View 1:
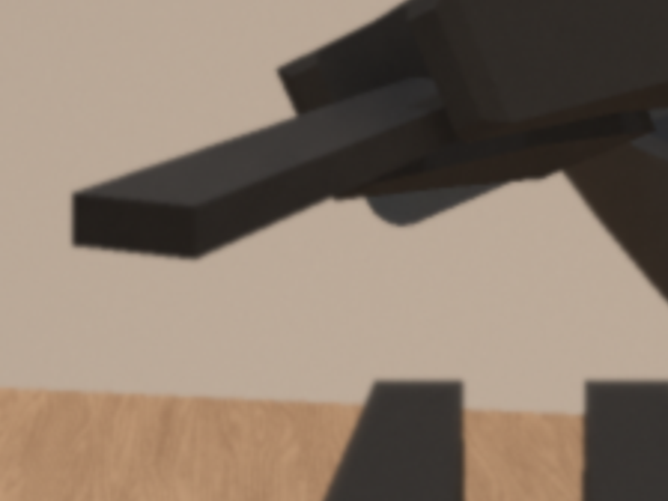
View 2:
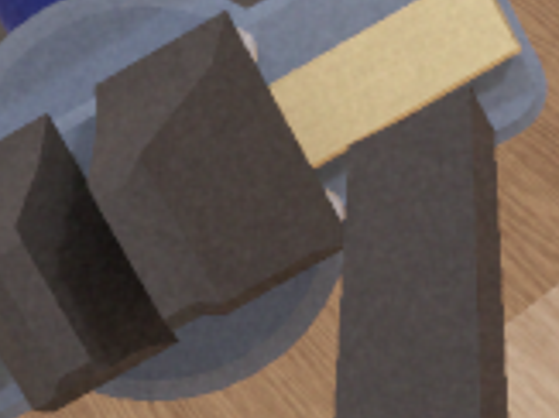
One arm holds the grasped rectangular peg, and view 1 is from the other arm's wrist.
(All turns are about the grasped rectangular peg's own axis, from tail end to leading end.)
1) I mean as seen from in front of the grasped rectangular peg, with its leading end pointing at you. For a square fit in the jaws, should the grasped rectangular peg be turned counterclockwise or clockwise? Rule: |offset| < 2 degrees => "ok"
counterclockwise
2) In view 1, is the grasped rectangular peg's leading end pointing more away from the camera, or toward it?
toward
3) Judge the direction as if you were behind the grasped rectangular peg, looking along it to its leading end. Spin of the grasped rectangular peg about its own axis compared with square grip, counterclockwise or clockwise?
counterclockwise
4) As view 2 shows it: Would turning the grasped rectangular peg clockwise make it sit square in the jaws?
yes
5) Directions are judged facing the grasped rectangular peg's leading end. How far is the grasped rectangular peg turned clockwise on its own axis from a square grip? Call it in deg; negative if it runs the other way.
27
